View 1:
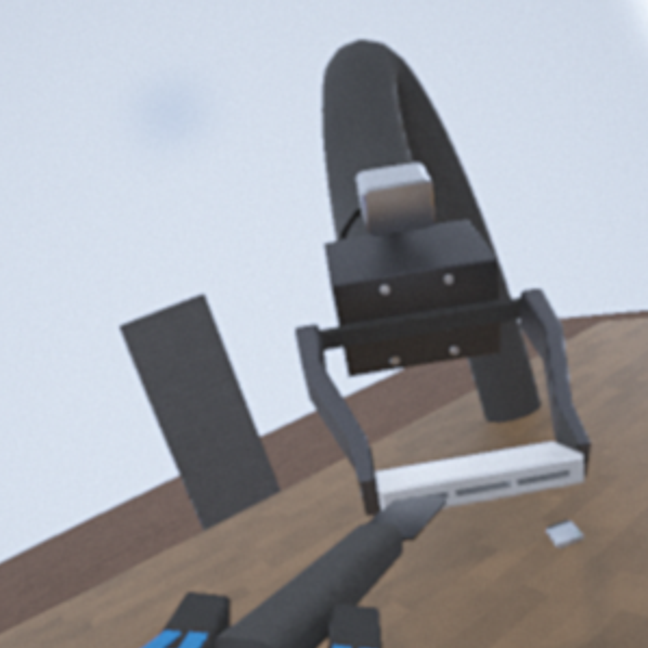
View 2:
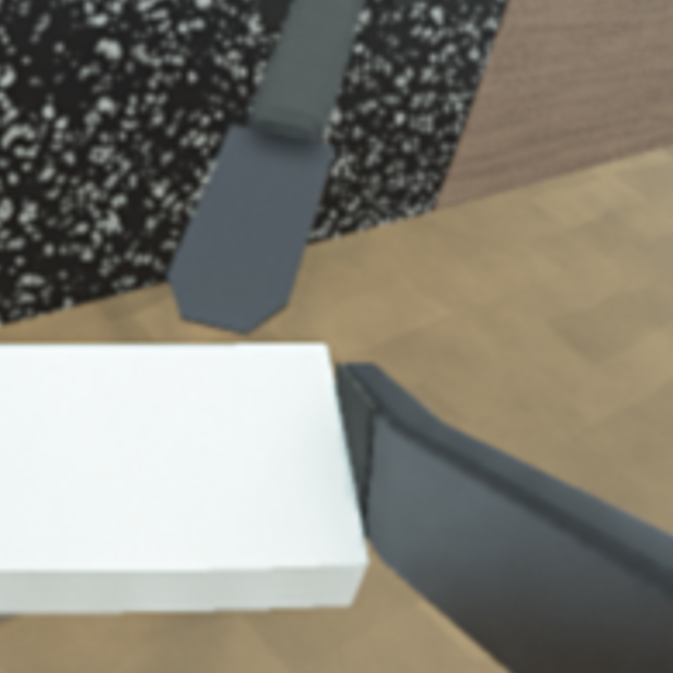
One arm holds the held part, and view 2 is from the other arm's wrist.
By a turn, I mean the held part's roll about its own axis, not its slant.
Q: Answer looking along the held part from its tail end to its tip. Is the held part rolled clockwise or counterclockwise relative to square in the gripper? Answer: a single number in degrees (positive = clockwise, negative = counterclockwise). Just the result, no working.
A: -12
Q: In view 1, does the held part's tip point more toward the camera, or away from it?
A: Away
